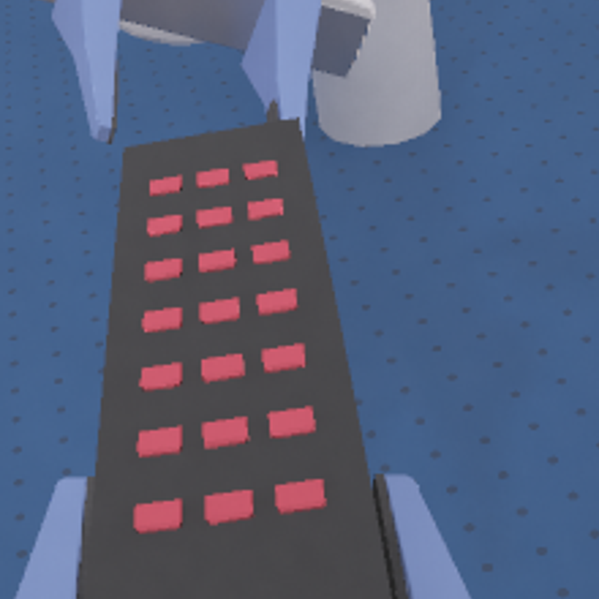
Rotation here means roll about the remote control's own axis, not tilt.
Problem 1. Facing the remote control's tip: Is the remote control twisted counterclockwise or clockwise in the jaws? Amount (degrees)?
Clockwise, 11°
